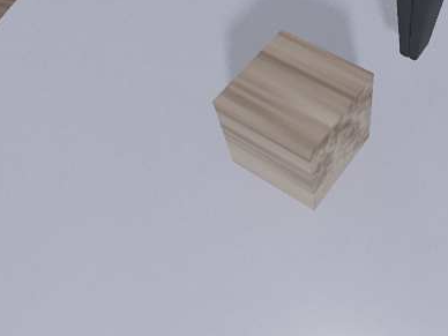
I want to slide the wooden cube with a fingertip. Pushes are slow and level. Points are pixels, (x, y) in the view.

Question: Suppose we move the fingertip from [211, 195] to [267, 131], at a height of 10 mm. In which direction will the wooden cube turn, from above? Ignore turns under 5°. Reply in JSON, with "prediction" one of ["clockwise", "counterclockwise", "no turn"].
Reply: {"prediction": "clockwise"}
